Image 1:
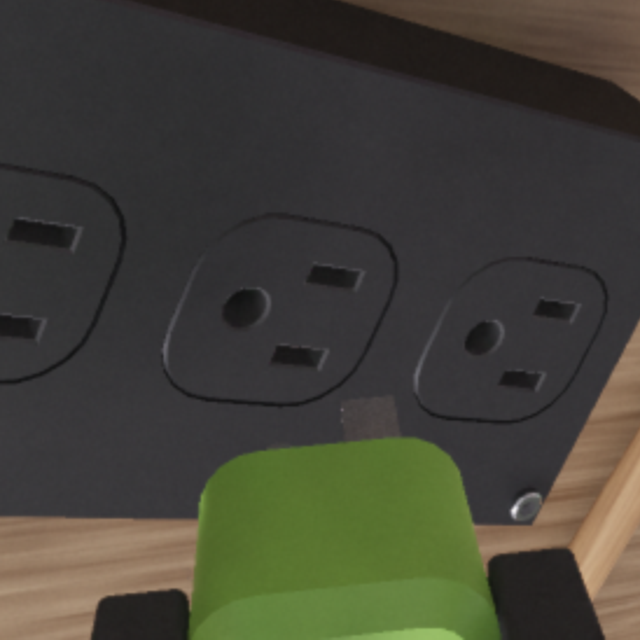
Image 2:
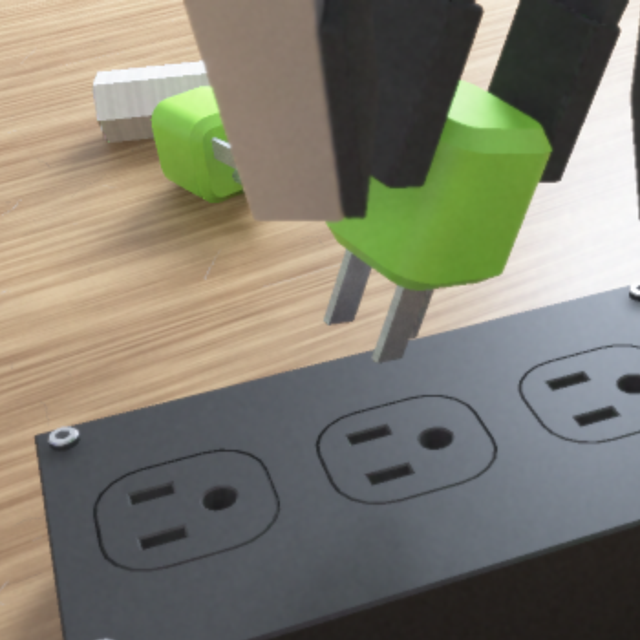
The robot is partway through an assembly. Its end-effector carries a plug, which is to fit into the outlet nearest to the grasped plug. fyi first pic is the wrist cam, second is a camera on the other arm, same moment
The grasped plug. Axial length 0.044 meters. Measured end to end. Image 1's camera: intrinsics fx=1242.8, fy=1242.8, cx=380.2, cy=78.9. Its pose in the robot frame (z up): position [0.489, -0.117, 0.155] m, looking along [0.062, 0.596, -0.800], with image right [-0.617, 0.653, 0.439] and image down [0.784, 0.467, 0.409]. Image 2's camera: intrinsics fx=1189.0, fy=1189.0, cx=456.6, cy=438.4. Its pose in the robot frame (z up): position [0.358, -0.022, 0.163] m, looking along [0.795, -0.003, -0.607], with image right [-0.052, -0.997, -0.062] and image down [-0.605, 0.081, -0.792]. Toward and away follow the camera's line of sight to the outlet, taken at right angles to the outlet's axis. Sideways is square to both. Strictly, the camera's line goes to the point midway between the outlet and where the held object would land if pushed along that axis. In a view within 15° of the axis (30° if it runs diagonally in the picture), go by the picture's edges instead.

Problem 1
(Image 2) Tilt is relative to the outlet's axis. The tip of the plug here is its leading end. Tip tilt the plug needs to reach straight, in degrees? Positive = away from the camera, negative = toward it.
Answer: +5°
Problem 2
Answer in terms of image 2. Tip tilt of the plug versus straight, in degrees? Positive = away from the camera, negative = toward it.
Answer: -5°
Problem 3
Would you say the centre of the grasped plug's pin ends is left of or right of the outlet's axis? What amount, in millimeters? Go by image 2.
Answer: Left, 2.0 mm
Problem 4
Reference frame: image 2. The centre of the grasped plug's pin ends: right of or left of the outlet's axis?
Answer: Left
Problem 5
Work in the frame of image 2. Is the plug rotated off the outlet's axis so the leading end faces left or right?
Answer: Left
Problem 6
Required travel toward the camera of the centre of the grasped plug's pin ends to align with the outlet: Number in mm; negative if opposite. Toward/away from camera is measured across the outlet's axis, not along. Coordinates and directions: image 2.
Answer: +6.3
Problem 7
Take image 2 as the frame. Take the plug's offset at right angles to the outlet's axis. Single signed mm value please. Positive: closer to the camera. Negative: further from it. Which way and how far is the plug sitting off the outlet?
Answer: -6.3
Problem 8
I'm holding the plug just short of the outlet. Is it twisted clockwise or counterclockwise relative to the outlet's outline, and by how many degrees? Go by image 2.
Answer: Counterclockwise, 26 degrees.
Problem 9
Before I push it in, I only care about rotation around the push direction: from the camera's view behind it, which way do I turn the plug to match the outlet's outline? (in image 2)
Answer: Clockwise
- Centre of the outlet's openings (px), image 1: [284, 314]
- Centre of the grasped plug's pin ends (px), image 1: [328, 452]
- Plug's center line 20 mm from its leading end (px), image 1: [336, 558]
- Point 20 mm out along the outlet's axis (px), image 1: [347, 408]
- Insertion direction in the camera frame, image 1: [-0.44, -0.41, 0.80]
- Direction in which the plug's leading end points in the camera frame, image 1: [-0.09, -0.27, 0.96]
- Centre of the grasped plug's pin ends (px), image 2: [382, 337]
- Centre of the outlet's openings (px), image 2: [405, 446]
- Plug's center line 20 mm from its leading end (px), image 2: [417, 236]
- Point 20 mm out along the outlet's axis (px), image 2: [395, 355]
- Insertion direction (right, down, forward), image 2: [0.06, 0.79, 0.61]
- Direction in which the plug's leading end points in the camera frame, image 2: [-0.33, 0.81, 0.48]
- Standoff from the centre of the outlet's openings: 19.9 mm
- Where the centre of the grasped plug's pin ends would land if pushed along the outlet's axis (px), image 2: [392, 427]
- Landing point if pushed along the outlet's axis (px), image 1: [268, 356]
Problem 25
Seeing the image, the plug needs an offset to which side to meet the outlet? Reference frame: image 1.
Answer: The right
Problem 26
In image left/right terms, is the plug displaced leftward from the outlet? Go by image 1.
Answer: Yes
